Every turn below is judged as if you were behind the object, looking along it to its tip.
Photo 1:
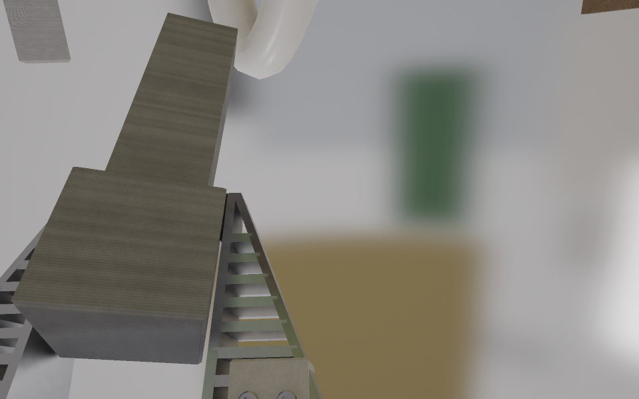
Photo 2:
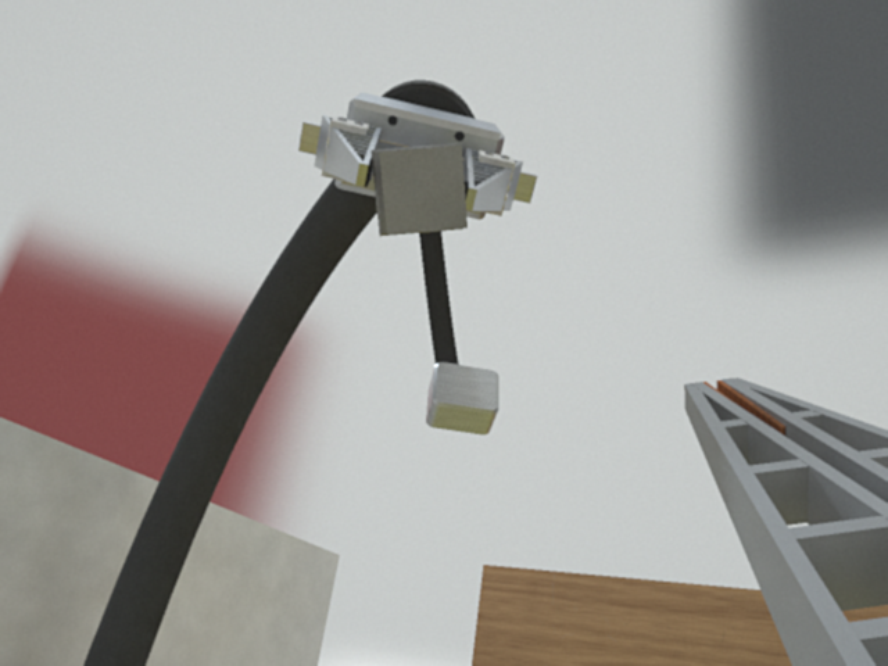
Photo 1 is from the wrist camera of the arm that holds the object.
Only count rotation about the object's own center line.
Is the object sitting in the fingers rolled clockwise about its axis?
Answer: Yes
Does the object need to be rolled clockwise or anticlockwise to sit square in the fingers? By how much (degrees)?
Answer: Anticlockwise, 17.2 deg
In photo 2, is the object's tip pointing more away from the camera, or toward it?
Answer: Toward
